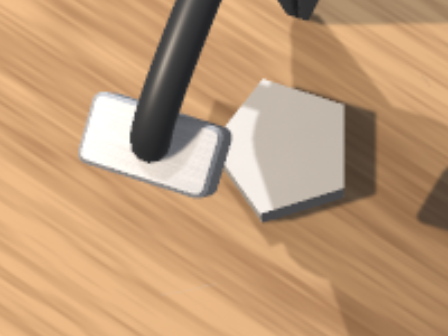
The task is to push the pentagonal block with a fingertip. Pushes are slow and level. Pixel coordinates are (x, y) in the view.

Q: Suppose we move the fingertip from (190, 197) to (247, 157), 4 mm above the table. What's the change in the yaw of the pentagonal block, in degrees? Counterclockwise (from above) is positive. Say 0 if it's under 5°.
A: -10
